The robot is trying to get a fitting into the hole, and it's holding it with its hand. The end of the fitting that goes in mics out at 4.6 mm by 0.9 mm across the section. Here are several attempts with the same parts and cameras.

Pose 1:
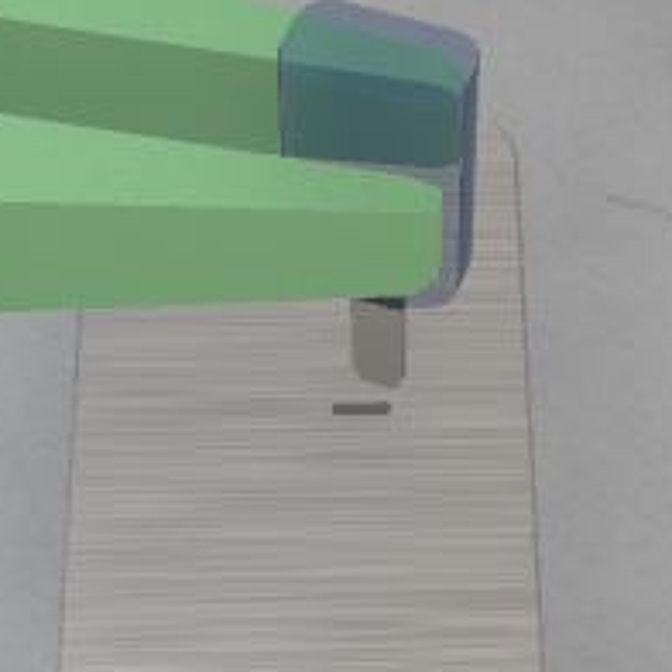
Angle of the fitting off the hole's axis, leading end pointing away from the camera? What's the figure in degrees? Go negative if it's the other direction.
-4

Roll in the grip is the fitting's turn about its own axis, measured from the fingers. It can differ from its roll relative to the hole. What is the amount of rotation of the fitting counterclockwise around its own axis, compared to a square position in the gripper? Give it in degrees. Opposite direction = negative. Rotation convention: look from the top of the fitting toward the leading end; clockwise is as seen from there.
-11

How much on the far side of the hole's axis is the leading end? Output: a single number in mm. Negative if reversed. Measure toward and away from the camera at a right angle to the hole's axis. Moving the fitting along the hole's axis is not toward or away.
1.8

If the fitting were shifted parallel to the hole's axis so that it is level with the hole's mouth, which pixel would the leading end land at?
x=378, y=390

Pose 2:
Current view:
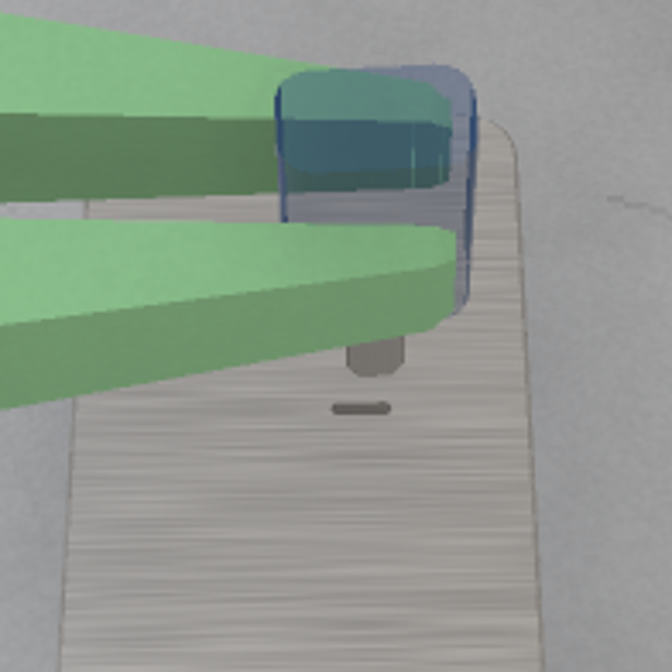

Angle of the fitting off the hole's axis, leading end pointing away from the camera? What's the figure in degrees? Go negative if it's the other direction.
7

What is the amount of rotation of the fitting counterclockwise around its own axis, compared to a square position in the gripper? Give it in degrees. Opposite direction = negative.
3

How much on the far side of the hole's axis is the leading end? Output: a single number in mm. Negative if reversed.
0.3

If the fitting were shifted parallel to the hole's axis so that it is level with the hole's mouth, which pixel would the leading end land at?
x=375, y=405

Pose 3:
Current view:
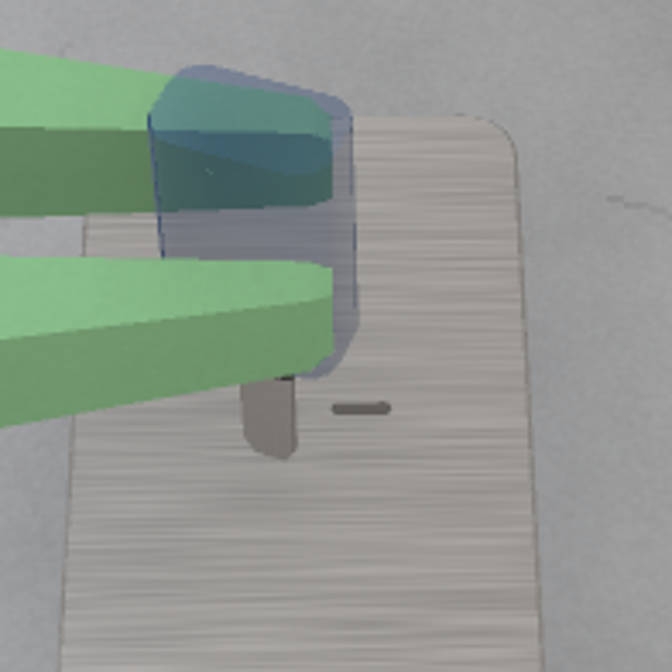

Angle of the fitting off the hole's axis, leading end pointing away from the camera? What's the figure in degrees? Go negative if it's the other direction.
-6

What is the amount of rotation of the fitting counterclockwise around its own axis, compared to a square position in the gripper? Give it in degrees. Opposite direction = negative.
-21

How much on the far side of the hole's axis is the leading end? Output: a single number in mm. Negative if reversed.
-4.2

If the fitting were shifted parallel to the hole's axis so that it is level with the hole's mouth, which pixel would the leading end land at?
x=271, y=455

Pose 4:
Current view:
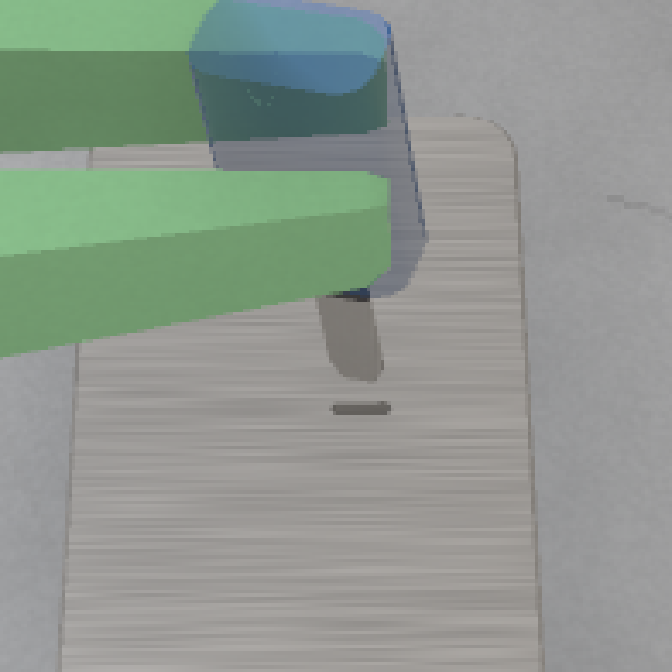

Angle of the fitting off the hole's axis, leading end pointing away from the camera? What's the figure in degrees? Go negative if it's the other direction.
-5

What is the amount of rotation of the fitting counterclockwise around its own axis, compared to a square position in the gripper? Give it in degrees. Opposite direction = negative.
-19

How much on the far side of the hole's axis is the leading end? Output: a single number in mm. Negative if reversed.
0.0

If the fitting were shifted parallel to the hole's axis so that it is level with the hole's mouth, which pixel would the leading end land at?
x=360, y=408

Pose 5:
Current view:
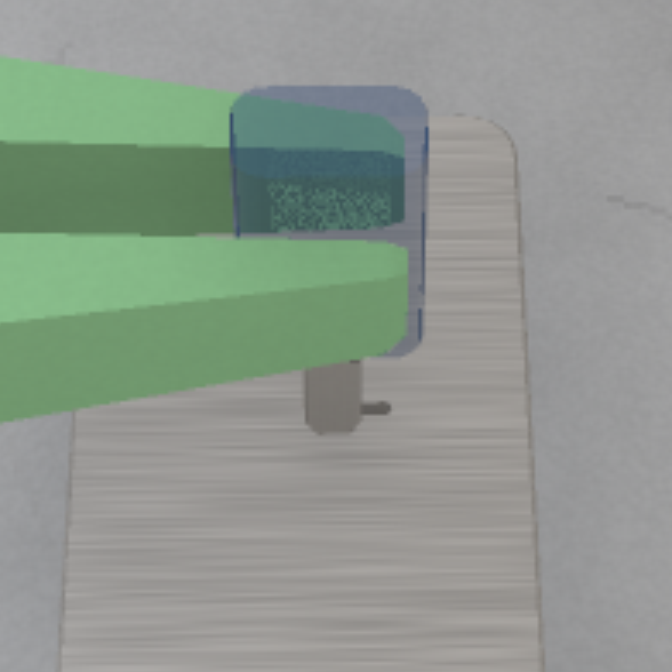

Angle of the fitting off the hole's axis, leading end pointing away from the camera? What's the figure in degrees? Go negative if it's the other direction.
-1

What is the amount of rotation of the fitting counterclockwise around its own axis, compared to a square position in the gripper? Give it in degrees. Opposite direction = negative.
0

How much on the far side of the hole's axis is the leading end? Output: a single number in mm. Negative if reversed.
-2.2

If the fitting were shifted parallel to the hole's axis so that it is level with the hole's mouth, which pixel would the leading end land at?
x=333, y=432
